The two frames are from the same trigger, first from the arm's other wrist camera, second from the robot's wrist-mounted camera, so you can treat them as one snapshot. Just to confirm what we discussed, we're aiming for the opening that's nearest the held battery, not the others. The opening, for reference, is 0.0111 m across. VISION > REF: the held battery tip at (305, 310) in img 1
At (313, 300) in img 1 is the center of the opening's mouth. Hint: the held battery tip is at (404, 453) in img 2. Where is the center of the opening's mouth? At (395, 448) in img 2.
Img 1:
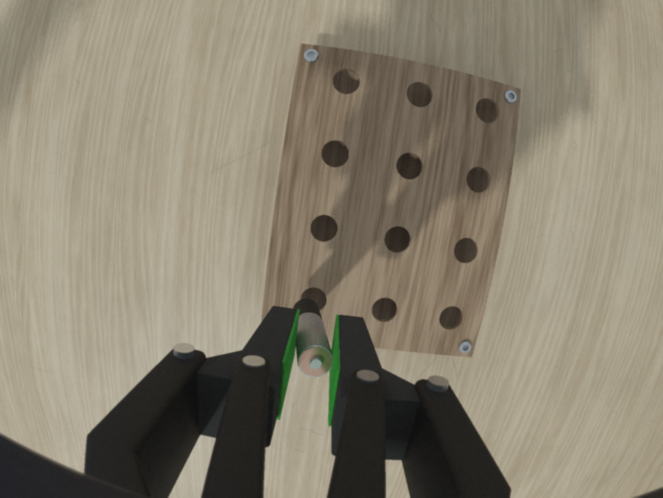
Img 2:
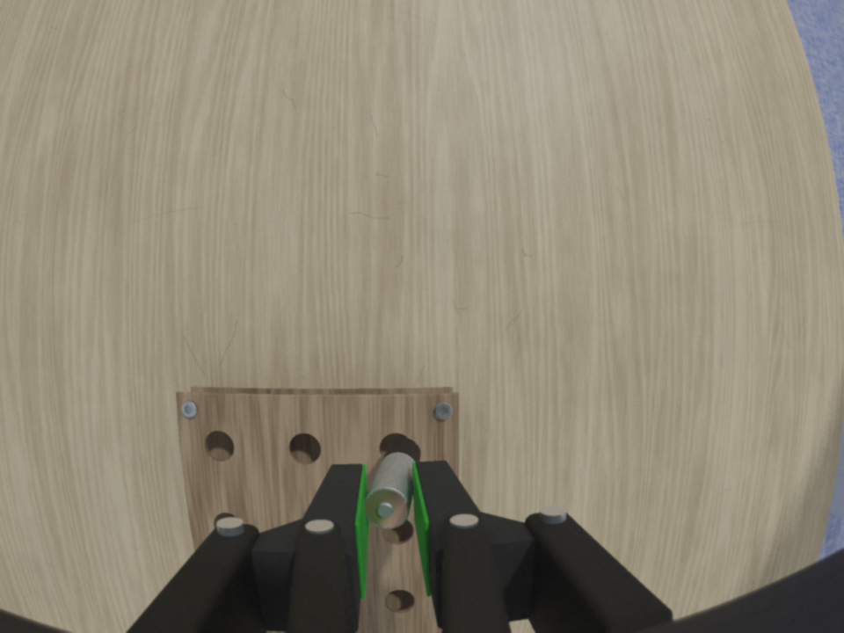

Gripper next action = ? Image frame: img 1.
Tilt the held battery's back end 8° left, pivoting on its tip. Shift the held battery 2.2 mm right and 1.6 mm to the near side. Then slide it straight in.
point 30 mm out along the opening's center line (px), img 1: (308, 326)
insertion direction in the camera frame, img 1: [0.01, -0.17, 0.99]
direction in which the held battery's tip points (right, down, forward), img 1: [-0.13, -0.18, 0.98]
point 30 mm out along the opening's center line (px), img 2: (398, 478)
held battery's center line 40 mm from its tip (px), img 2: (388, 502)
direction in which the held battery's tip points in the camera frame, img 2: [0.06, 0.00, 1.00]
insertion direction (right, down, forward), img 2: [-0.08, 0.01, 1.00]
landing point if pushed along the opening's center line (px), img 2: (402, 444)
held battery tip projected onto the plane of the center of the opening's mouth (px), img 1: (307, 302)
